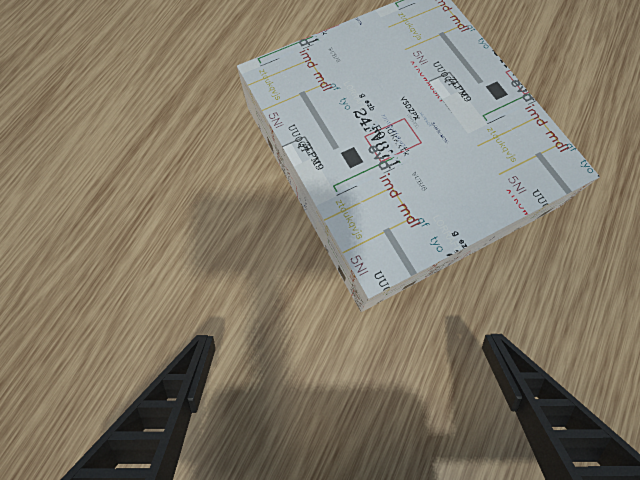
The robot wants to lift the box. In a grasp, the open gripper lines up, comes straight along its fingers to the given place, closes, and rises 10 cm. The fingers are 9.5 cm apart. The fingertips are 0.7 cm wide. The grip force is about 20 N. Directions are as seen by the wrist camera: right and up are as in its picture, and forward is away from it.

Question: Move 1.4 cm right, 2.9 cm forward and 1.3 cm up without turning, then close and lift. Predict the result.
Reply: It slips out as the fingers close.
